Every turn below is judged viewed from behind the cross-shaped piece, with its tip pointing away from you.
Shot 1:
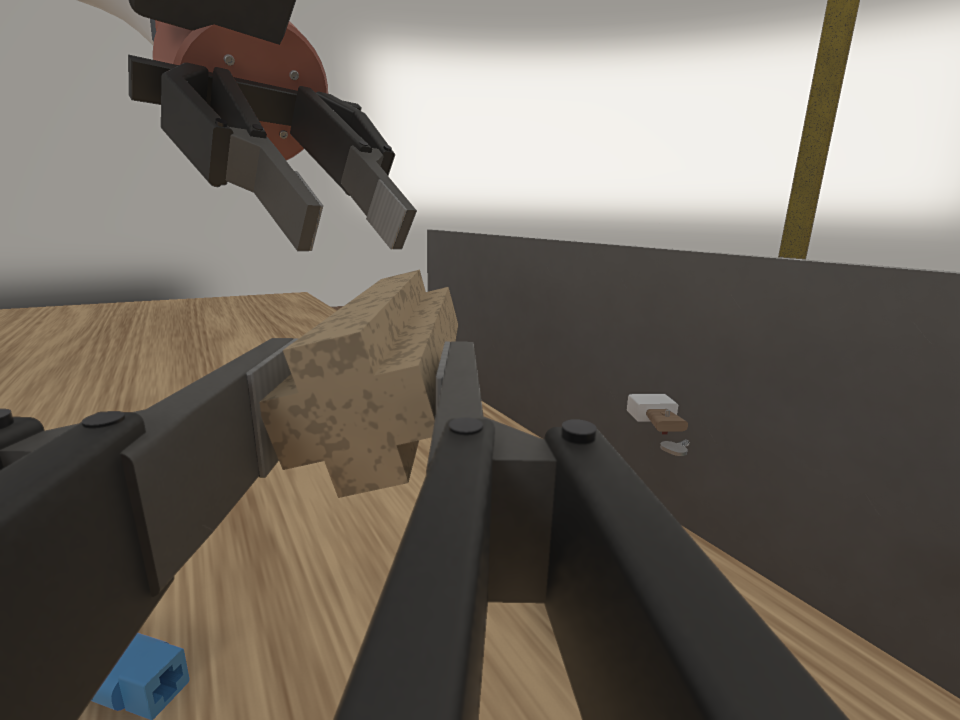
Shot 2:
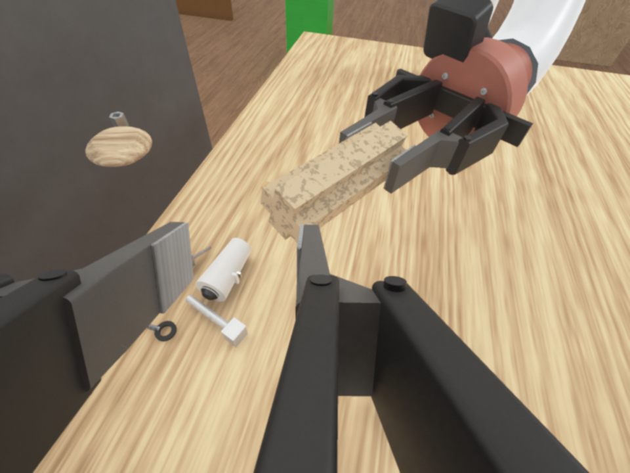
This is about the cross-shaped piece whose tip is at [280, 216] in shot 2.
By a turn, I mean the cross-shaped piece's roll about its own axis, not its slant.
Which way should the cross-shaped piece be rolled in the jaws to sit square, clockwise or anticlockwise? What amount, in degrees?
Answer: clockwise, 15°

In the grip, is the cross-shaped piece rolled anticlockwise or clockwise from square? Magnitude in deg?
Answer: anticlockwise, 15°
